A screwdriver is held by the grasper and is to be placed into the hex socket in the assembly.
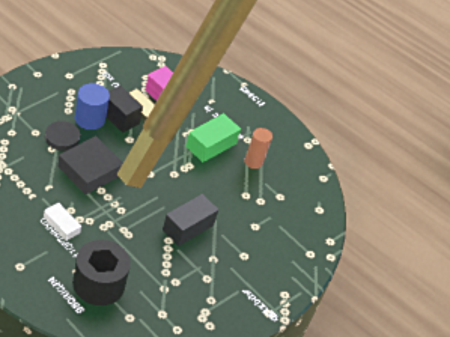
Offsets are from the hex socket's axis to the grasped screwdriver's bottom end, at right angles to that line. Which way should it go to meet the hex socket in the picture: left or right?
Left

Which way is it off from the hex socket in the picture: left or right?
Right

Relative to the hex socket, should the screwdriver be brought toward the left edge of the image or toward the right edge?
It should be brought toward the left edge.

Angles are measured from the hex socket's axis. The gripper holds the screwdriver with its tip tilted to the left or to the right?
The tip is tilted to the left.

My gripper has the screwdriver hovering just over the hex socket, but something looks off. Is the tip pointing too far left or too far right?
Too far left.

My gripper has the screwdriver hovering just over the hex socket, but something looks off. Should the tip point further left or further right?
Further right.

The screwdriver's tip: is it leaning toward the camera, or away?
toward

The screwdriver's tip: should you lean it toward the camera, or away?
away

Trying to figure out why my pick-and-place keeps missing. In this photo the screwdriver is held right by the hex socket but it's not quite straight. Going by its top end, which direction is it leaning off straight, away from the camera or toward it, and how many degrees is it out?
Away from the camera, 13°

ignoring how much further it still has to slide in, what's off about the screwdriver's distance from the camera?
it's too close
